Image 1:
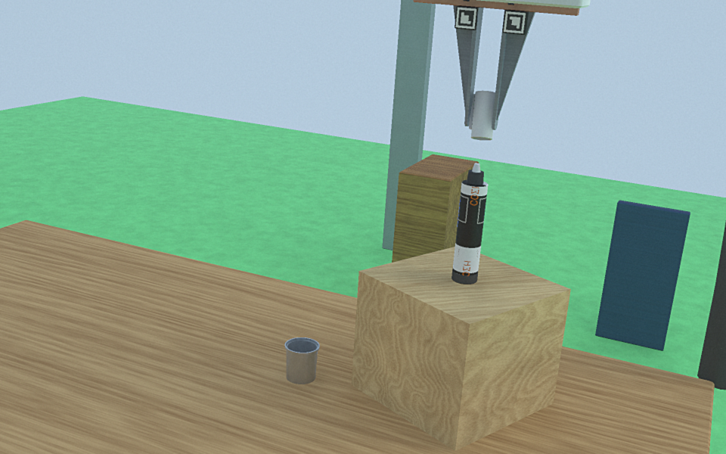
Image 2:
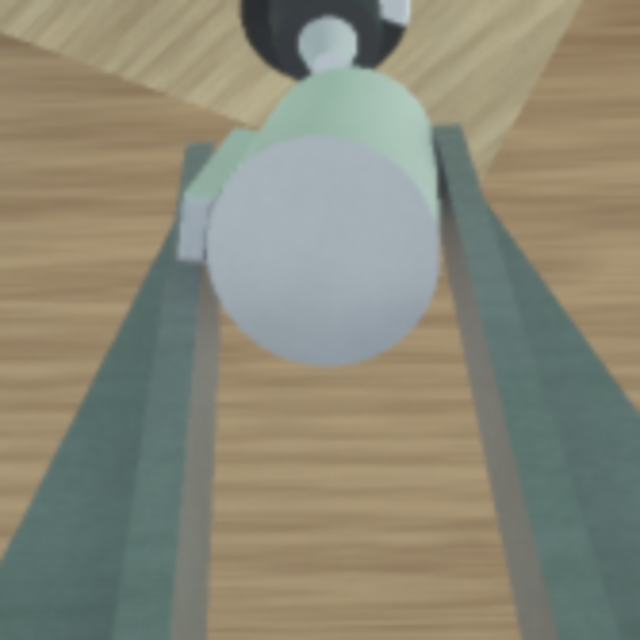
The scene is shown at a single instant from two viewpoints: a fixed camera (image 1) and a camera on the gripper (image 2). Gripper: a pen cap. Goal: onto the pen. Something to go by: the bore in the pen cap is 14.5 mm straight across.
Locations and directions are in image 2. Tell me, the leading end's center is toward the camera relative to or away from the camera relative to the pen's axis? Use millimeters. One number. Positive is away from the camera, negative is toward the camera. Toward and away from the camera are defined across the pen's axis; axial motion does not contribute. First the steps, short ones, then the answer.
Image 2: leading end at (349, 151), pen at (330, 68)
Image 1: leading end at (481, 138), pen at (477, 163)
Let g be the gap along the axis, d the offset away from image 2's camera, and s the offset to the right in image 2
s ≈ 1.1 mm
In image 2 it looks 8.5 mm out along the axis: 0.46 g + 0.89 d - 0.01 s = 8.5
In image 1 it looks 20.4 mm out along the axis: 0.97 g - 0.22 d - 0.04 s = 20.4
Solving: g = 20.8 mm, d = -1.2 mm
=> -1.2
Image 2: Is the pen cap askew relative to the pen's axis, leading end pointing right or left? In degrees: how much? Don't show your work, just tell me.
5° right
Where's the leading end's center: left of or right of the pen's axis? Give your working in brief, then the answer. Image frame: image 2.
Leading end at (349, 151), pen at (330, 68)
Gap along the axis ≈ 20.7 mm
Pushed straight on, it lands at (339, 58)
Its miss has a component of 9.9 px right
Scale that way ≈ 8.74 px/mm
Offset = 9.9 / 8.74 = 1.1 mm
=> right
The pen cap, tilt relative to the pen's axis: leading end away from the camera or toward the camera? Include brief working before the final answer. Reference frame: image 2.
If it were straight, the pen cap would be seen about 31° from end-on
It's seen about 12° from end-on
Its rear end leans 31 - 12 = 19° toward the camera, so its leading end points away from the camera
=> away
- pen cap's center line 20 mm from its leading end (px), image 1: (483, 114)
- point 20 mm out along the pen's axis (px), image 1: (479, 139)
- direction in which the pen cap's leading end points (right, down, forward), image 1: [-0.10, 0.99, -0.04]
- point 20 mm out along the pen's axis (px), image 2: (339, 158)
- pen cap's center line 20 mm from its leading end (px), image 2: (336, 197)
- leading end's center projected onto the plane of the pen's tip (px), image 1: (478, 163)
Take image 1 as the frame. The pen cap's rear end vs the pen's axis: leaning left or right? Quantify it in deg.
1° left
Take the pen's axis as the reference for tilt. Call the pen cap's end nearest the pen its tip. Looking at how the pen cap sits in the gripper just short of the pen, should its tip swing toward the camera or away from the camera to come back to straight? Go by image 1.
Its tip should swing 20° away from the camera.
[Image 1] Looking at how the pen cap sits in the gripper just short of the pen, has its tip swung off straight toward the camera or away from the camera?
Its tip has swung 20° toward the camera.
